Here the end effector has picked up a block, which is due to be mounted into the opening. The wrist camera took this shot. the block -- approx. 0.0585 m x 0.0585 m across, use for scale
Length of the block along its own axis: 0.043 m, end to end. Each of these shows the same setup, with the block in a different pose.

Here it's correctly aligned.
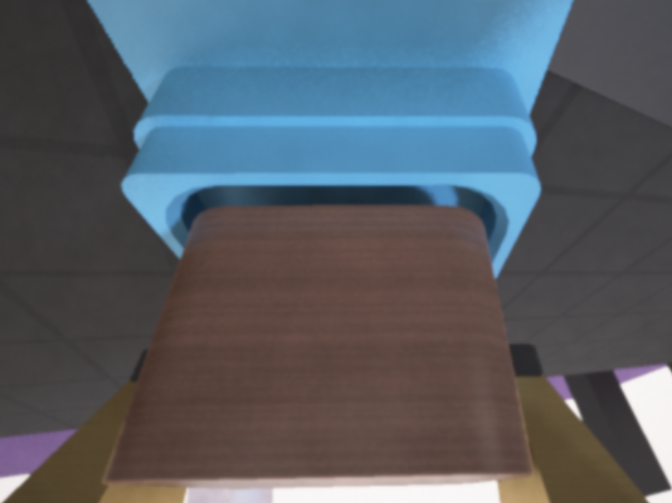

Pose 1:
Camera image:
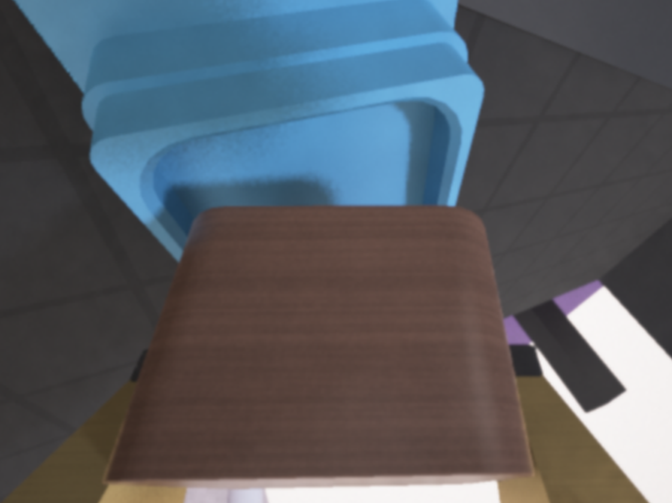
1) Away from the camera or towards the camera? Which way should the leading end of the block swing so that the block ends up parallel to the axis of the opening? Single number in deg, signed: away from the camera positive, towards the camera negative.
-2
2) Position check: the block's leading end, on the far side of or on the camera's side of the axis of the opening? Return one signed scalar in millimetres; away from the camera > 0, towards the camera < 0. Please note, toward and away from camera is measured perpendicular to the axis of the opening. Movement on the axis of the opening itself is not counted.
+3.6
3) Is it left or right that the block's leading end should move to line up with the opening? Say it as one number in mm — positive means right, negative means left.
-1.0
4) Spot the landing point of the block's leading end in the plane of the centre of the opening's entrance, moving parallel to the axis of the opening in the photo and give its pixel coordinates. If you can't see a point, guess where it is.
(334, 238)
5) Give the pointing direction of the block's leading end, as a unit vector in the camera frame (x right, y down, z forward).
[-0.02, -0.85, 0.53]

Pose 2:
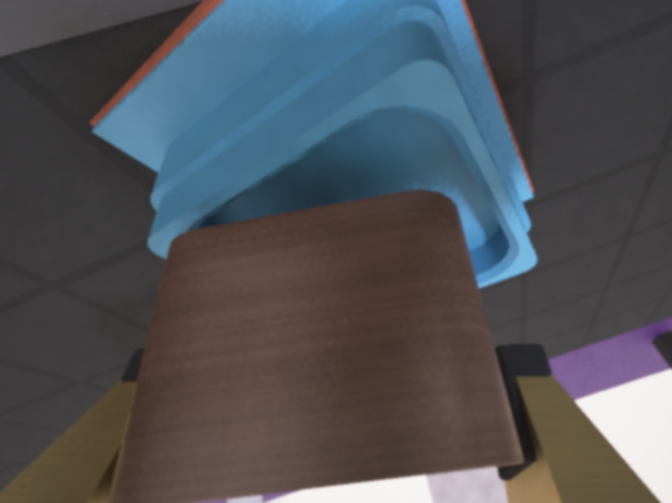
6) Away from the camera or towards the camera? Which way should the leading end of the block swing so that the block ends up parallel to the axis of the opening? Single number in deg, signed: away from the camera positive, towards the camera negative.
+3
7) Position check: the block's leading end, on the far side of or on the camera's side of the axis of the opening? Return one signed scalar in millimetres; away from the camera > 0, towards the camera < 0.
+1.9
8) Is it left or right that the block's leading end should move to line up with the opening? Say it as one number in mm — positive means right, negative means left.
+7.4
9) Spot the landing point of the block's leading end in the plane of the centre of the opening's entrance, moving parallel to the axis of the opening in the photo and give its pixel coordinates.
(339, 263)
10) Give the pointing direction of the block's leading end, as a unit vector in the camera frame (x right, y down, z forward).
[-0.11, -0.86, 0.49]

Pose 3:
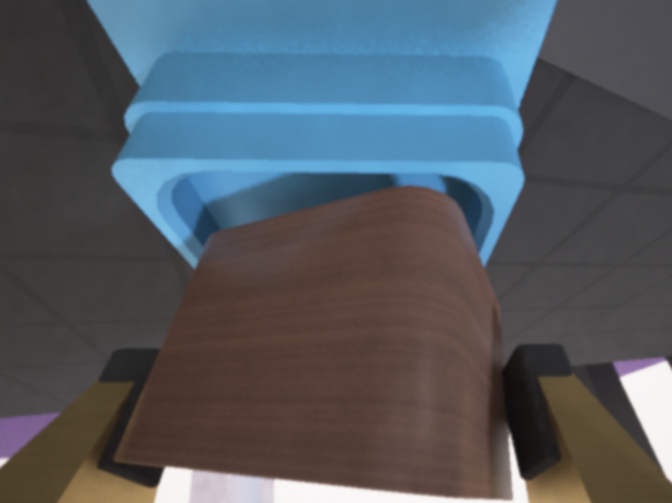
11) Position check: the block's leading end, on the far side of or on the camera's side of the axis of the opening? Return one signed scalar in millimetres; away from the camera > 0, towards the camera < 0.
-0.9
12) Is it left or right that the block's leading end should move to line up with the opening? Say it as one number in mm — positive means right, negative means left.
-6.9
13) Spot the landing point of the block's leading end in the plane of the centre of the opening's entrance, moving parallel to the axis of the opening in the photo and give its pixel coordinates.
(366, 271)
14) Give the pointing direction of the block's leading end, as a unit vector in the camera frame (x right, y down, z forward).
[0.09, -0.86, 0.51]

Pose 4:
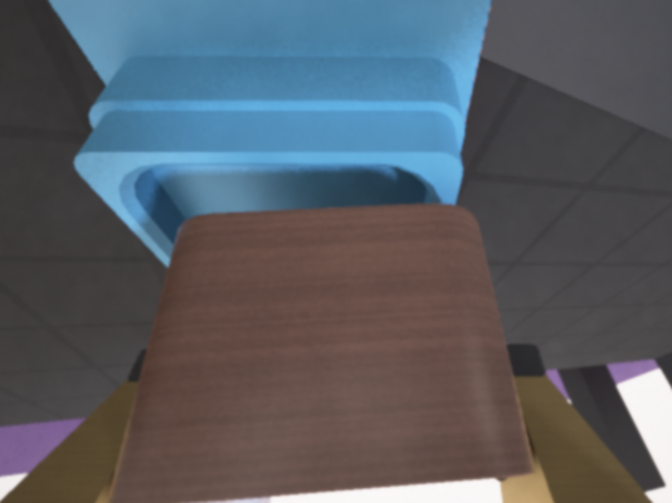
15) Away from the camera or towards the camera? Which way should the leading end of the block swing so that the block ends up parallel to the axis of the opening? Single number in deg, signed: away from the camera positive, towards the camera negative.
+3
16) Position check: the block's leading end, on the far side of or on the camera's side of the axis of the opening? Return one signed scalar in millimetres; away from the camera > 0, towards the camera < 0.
-5.1
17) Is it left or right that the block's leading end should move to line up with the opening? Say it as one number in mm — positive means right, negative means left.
-10.1
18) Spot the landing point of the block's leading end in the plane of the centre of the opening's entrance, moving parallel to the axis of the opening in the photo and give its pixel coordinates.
(343, 257)
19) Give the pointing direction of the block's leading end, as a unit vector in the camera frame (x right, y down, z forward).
[-0.07, -0.88, 0.48]

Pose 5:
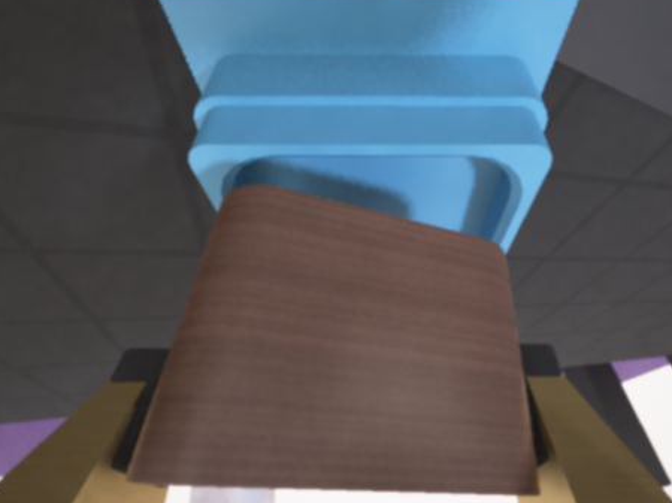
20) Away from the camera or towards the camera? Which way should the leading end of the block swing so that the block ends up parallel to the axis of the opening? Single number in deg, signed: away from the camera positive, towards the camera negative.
+3
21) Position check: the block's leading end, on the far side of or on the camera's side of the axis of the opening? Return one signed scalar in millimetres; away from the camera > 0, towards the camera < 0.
-4.0
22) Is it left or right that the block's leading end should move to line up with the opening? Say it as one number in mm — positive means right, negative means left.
+6.1
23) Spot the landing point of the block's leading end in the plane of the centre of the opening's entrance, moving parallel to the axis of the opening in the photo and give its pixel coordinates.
(352, 245)
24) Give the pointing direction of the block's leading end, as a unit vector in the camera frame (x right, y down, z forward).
[0.04, -0.87, 0.49]

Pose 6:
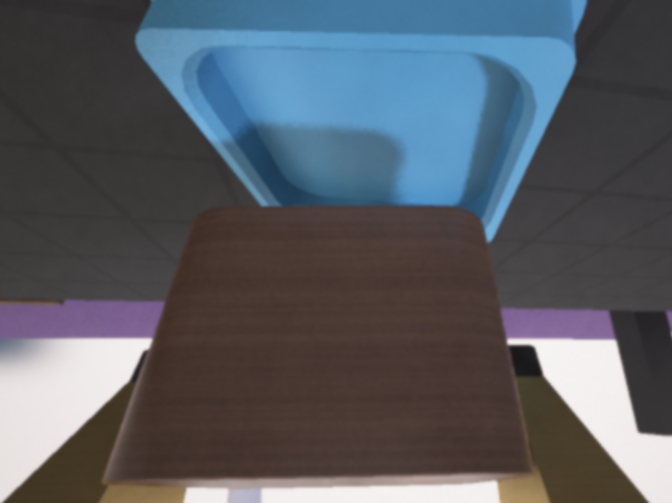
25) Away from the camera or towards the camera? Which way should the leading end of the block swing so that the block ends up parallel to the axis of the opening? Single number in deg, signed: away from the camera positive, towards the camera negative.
-14
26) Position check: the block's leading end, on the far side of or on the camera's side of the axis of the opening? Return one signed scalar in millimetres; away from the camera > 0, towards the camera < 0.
+10.0
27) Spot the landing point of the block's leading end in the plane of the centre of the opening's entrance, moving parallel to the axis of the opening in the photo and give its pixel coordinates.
(364, 194)
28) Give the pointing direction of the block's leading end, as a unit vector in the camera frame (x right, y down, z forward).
[-0.02, -0.85, 0.53]

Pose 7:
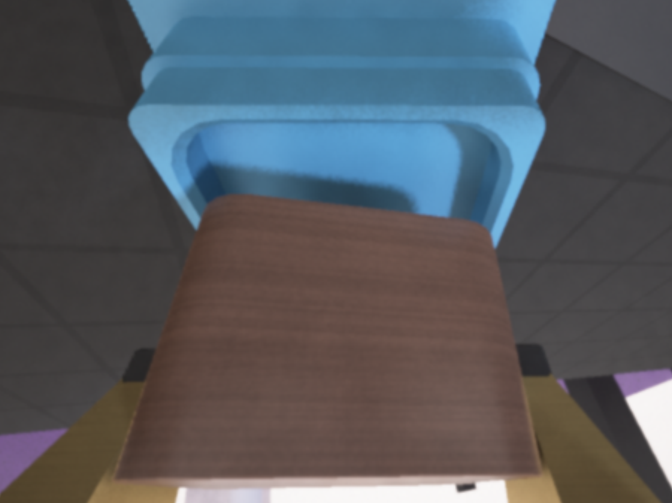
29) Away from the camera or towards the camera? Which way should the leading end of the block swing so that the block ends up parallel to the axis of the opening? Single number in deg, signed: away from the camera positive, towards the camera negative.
+2
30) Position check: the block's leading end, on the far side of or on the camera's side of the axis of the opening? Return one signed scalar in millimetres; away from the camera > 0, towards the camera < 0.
+6.2
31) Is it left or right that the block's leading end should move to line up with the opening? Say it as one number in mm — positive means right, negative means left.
+0.9
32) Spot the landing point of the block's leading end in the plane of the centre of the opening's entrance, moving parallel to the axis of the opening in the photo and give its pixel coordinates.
(348, 258)
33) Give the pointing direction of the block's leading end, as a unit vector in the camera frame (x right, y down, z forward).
[-0.02, -0.85, 0.53]
